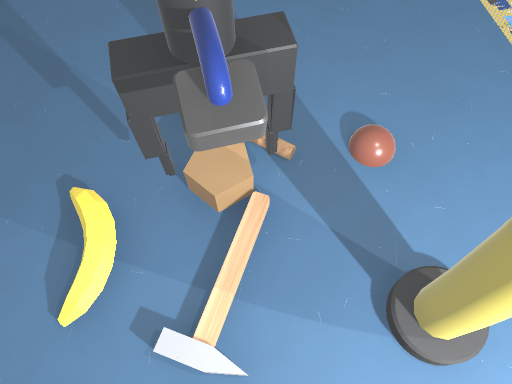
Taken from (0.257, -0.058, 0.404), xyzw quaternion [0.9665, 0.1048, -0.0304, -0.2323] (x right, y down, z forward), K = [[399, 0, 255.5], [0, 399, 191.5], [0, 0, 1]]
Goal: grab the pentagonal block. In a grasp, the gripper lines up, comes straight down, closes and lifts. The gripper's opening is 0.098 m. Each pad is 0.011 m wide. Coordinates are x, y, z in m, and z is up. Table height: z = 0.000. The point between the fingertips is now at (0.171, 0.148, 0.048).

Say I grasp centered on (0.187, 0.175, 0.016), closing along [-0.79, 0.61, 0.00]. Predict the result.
It slips out as the fingers close.
